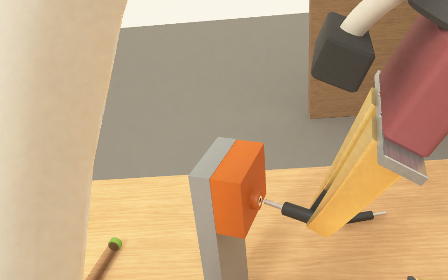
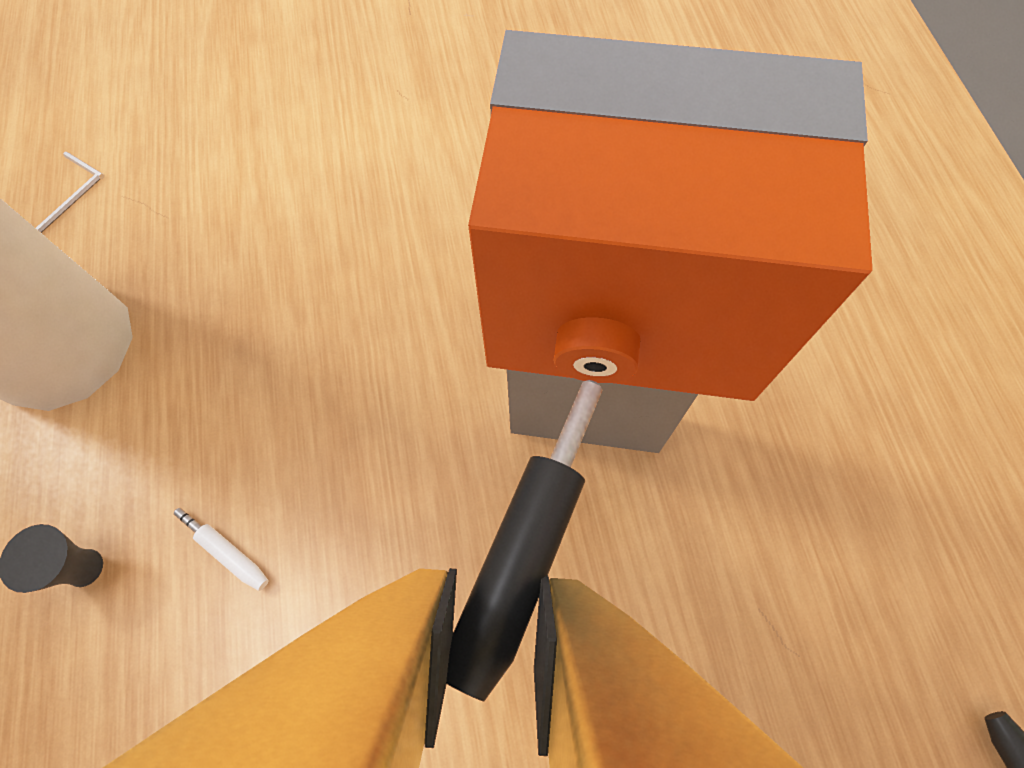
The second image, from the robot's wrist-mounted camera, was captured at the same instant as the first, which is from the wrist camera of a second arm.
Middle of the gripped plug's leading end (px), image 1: [264, 201]
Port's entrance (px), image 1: [260, 200]
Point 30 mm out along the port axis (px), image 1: [298, 206]
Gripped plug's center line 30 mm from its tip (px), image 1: [299, 213]
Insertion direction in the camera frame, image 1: [-0.93, -0.11, 0.35]
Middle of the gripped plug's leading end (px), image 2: [593, 384]
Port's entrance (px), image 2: [595, 366]
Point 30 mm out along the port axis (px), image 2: [578, 525]
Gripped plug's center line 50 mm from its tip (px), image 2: [481, 650]
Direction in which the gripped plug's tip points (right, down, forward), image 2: [0.40, -0.84, 0.36]
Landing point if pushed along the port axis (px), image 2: [595, 366]
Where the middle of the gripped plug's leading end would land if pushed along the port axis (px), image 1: [260, 200]
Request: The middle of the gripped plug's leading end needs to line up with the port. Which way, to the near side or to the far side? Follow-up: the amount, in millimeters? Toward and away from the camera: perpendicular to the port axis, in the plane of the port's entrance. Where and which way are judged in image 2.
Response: 0.0 mm
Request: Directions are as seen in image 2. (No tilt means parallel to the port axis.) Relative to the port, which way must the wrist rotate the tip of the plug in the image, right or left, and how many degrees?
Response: Left, 15.0 degrees
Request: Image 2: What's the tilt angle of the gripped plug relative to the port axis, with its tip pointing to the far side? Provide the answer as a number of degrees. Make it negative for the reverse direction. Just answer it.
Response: +1.9
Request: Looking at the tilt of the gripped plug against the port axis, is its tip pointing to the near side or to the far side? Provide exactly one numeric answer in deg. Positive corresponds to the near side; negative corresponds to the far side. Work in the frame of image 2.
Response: -1.9
